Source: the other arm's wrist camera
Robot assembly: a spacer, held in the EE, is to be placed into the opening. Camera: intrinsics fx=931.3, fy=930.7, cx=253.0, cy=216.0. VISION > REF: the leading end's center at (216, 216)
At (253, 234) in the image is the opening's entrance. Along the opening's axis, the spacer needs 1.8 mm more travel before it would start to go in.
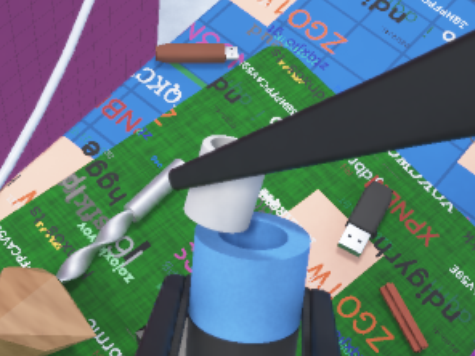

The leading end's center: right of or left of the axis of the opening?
left
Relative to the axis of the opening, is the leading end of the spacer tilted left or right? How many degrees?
left, 10.8 degrees
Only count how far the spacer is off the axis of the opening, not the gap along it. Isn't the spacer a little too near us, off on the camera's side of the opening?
No
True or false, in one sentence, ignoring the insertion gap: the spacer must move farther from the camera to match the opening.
False, it must not move farther from the camera.
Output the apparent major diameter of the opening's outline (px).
71 px
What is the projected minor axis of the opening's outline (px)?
29 px
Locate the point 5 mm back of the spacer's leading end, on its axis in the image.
(222, 195)
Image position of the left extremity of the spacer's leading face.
(184, 207)
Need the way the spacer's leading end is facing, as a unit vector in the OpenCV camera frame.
[-0.28, 0.88, 0.39]
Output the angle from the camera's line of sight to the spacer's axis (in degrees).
66.6 degrees
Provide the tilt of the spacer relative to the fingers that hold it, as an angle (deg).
51.6 degrees
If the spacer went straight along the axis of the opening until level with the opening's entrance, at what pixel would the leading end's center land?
(215, 224)
